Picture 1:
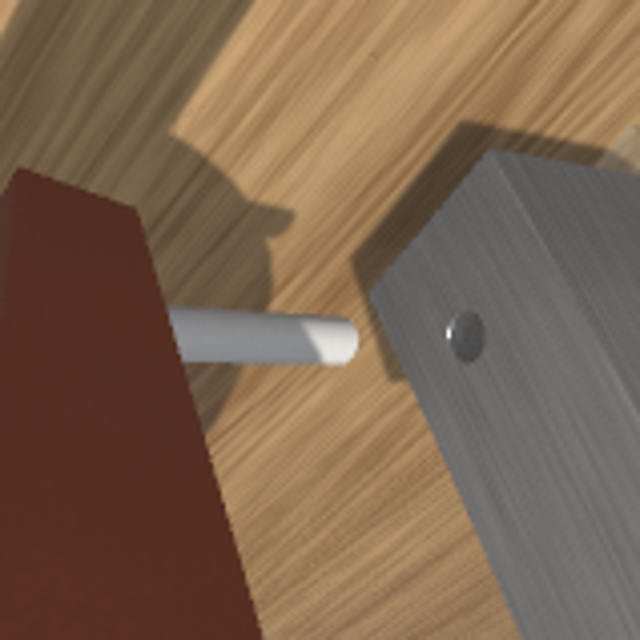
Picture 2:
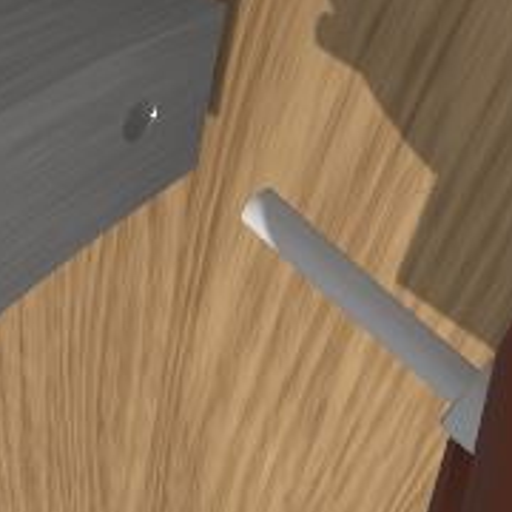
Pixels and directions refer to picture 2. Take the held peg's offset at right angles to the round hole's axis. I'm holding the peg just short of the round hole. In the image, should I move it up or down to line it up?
up

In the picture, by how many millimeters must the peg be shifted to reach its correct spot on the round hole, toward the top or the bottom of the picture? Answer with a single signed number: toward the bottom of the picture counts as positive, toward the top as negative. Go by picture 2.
-2.3 mm

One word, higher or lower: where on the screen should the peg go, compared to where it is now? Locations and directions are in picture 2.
higher

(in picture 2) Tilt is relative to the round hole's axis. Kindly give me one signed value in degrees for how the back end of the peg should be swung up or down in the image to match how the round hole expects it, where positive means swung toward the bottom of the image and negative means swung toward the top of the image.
-12°

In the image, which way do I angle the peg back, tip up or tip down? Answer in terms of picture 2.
Tip down
